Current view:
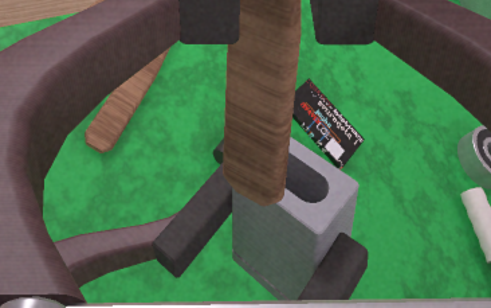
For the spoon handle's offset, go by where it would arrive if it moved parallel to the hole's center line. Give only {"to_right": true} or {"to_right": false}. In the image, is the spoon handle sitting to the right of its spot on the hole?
{"to_right": false}

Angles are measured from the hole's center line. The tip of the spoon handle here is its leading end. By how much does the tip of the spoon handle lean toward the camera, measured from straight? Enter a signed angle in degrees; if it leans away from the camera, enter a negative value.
2°

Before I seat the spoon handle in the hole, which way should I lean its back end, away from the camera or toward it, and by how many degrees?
Toward the camera, by 2 degrees.

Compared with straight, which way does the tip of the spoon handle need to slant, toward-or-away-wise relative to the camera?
Away from the camera

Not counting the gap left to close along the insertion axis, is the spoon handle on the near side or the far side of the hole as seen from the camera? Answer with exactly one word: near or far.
near

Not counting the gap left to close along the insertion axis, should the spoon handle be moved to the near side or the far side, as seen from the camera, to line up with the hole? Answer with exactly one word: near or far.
far

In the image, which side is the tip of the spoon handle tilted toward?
Left

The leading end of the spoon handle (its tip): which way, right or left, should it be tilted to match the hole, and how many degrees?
Right, 2°

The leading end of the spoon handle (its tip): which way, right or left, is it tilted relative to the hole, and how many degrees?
Left, 2°

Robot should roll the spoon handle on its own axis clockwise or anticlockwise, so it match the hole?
clockwise
